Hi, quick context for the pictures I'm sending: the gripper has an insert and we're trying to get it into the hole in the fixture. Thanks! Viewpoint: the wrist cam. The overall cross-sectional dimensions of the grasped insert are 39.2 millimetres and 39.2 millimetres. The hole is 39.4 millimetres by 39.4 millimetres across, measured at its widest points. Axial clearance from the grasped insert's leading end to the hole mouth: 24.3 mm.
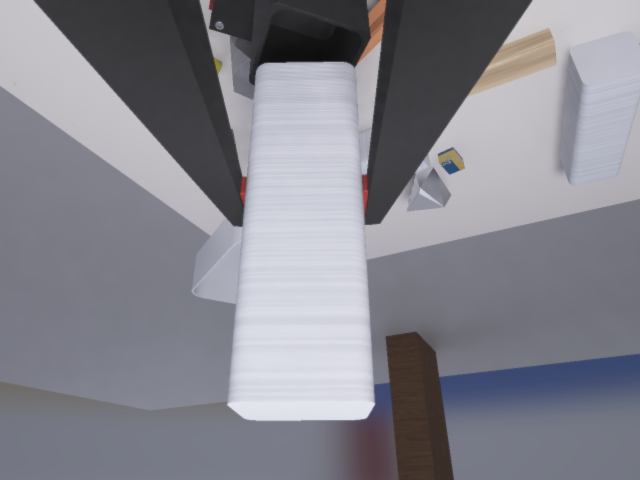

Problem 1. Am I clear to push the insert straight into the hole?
No. Turn the insert 21° clockwise, as seen from its rear end. Then slide it straight in.
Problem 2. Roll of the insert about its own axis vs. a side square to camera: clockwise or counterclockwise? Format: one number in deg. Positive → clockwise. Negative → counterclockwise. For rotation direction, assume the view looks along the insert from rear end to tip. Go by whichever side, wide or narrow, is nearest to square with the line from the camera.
-3
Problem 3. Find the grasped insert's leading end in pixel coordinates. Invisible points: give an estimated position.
[307, 100]
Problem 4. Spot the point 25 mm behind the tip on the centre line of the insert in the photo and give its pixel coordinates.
[306, 147]
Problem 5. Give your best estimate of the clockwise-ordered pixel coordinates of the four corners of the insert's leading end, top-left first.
[253, 63], [356, 61], [351, 131], [265, 132]
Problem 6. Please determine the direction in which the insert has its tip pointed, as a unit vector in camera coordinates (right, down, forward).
[0.00, -0.88, 0.47]
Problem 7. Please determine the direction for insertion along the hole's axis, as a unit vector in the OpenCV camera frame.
[-0.02, -0.87, 0.49]
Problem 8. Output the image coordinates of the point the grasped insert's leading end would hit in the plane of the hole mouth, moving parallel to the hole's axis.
[306, 60]
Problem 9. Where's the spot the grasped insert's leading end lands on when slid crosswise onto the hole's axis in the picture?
[307, 100]
